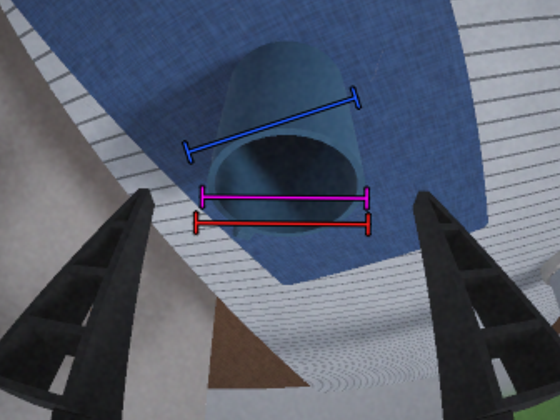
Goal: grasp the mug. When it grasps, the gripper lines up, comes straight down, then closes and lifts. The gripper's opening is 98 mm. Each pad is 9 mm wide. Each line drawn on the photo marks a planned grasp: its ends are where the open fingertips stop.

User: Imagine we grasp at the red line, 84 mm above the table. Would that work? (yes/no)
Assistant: no
